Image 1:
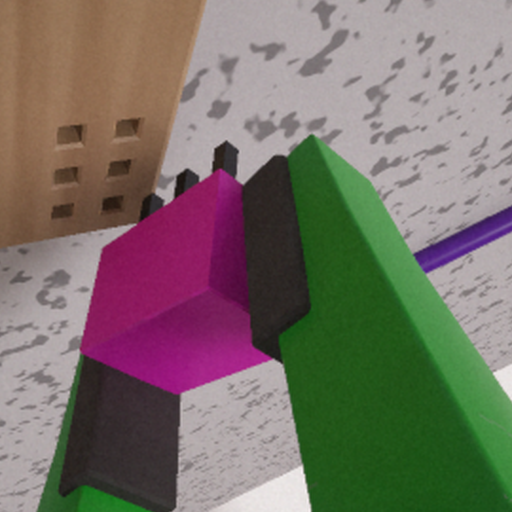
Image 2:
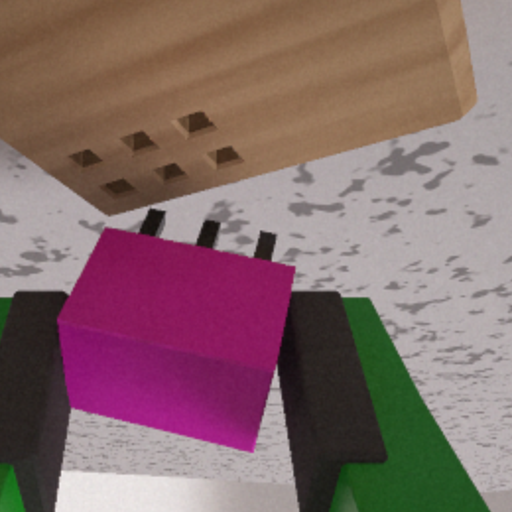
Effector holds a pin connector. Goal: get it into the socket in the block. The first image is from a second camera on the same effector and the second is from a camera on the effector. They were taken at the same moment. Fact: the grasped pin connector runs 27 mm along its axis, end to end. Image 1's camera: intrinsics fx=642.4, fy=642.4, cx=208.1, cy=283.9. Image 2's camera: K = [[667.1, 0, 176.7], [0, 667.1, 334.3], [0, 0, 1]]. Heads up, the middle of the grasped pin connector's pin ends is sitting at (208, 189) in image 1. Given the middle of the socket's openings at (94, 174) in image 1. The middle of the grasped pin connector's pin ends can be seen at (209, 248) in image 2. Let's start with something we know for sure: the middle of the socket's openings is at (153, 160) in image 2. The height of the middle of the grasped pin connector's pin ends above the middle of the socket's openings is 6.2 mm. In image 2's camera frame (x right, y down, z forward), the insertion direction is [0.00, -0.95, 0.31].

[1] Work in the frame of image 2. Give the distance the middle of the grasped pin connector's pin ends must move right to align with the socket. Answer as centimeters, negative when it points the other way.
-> -0.76
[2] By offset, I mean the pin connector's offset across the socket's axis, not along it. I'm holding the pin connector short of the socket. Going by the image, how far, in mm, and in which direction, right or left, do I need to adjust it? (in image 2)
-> 7.6 mm, left
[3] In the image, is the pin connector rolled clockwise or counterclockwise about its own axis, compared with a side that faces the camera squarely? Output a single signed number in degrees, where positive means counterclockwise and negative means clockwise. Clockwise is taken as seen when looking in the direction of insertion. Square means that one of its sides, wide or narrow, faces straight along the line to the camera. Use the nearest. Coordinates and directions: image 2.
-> 9
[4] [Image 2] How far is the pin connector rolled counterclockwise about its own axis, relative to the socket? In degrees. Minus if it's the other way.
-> -29
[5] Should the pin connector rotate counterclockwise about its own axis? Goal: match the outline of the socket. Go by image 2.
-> yes
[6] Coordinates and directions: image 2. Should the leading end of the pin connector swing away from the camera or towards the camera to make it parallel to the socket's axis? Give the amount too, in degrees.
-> 25° towards
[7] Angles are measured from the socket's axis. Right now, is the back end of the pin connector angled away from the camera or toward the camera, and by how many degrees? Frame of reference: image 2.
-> Toward the camera, 25 degrees
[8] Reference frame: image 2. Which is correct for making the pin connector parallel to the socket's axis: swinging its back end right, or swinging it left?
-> right
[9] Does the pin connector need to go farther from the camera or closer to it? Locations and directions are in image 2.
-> Closer to the camera, by 13.7 mm.
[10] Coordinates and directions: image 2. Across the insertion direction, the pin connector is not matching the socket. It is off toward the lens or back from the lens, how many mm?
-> Back from the lens, 13.7 mm.
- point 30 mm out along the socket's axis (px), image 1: (168, 354)
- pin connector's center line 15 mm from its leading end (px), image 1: (198, 272)
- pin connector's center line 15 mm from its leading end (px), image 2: (184, 321)
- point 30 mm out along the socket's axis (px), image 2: (151, 386)
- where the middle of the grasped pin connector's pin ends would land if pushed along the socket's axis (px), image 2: (208, 211)
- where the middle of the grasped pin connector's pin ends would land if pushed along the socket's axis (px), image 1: (192, 159)
